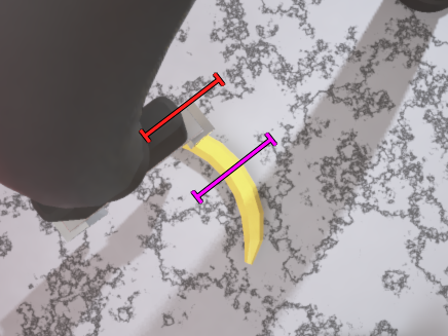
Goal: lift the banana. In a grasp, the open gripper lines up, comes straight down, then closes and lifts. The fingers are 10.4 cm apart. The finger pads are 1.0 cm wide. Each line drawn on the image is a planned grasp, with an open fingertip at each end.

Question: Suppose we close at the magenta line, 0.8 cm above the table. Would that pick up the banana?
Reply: Yes
